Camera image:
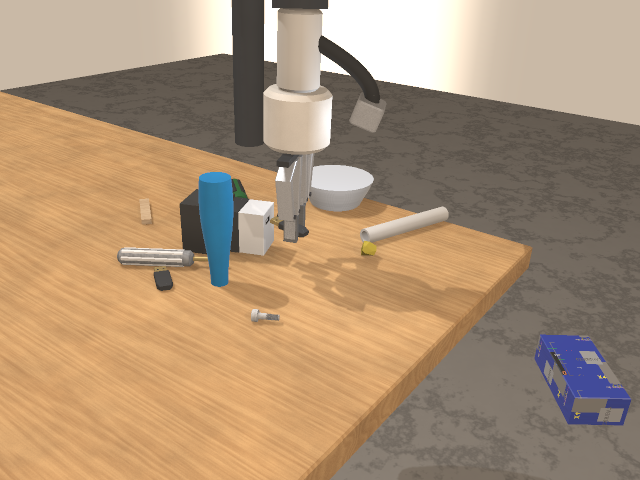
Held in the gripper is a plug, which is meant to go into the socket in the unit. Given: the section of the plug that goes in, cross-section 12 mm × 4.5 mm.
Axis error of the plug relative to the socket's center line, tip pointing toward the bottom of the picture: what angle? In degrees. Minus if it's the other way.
-15.6
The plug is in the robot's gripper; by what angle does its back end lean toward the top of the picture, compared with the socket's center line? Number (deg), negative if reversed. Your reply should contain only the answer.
-15.6
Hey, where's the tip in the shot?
[273, 219]
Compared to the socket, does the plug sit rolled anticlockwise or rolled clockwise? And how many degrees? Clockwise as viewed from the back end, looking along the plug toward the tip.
Hard to tell from this view: probably between 21.0° clockwise and 20.0° anticlockwise. I'd look again from closer, or from another side.
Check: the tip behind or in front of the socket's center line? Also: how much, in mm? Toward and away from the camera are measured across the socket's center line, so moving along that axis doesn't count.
Unclear from this view: somewhere between 12.0 mm in front and 5.0 mm behind. I'd look again from closer, or from another side.
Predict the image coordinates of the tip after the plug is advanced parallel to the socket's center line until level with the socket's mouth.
[265, 218]
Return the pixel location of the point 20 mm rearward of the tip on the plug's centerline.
[288, 226]
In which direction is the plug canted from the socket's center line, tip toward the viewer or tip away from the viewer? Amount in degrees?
14.9° away
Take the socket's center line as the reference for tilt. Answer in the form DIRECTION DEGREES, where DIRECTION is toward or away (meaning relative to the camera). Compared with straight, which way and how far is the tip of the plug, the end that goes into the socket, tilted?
away 14.9
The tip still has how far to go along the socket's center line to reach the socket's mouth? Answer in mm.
8.6 mm
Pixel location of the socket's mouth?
[267, 220]
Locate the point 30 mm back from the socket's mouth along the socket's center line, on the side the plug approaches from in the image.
[294, 223]
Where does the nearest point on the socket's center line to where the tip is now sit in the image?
[275, 221]
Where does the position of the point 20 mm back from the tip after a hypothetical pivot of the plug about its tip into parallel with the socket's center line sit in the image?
[291, 221]
